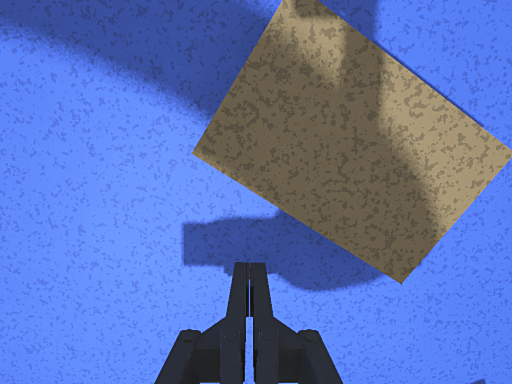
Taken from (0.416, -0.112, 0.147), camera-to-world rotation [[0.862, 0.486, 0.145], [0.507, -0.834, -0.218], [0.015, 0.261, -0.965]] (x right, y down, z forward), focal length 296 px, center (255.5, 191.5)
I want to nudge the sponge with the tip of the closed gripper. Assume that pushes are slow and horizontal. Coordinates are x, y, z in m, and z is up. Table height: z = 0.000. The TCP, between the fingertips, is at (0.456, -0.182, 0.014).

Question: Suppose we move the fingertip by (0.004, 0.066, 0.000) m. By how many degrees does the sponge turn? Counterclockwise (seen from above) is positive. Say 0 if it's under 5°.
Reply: 0
